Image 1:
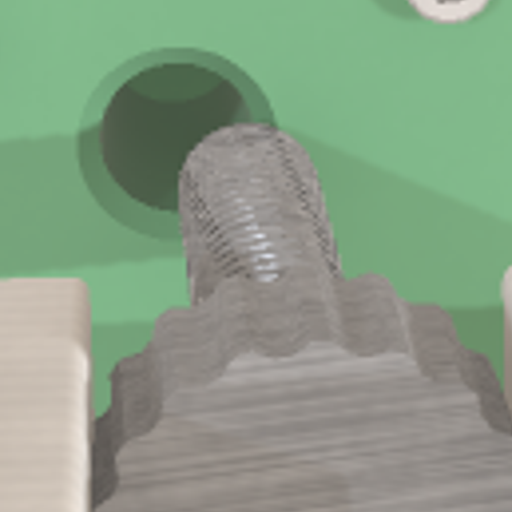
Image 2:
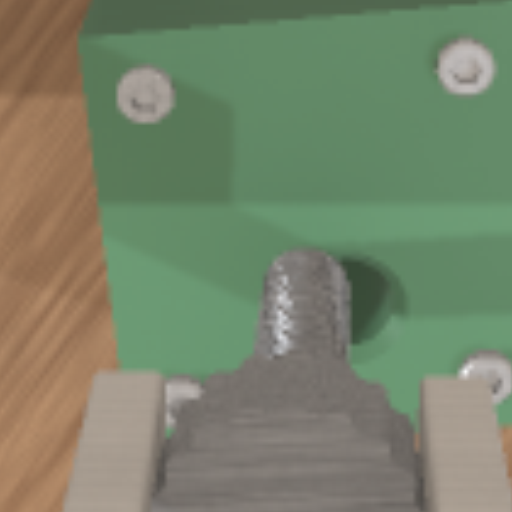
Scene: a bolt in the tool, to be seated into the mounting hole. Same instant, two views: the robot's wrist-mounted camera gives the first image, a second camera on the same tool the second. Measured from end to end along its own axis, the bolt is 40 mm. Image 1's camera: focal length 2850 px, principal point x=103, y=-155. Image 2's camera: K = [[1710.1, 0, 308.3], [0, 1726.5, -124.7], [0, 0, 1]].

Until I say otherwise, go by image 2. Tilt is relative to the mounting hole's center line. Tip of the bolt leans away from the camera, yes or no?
Yes
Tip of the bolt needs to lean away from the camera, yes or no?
No
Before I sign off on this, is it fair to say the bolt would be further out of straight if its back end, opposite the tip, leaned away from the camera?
No
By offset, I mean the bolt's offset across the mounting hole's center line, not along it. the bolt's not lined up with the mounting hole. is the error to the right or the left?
to the left
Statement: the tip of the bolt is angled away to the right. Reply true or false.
true
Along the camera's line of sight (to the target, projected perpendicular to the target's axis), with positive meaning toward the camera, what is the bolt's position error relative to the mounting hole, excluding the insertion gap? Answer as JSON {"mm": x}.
{"mm": 2.6}
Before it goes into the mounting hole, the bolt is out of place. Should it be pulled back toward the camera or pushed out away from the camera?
Pushed out
